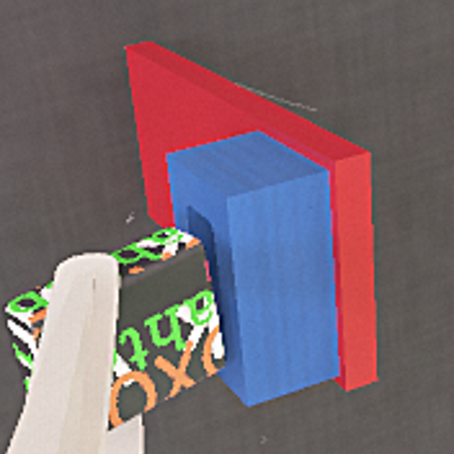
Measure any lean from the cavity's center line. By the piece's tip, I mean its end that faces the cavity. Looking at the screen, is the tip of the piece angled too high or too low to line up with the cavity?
Too high
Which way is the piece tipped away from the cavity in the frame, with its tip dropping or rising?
rising
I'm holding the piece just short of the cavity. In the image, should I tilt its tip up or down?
Down
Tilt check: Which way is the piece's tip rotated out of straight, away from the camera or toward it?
The tip is rotated 9° away from the camera.
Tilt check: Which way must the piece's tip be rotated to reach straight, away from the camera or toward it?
The tip must be rotated 9° toward the camera.
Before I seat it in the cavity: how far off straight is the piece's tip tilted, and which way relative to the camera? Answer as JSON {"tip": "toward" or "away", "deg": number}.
{"tip": "away", "deg": 9}
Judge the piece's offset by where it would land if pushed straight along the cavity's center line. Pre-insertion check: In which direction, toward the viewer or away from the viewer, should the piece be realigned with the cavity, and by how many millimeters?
Away from the viewer, 5.6 mm
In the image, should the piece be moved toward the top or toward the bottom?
Top
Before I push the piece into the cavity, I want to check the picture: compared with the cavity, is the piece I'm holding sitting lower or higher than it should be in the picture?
lower
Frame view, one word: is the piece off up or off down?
down
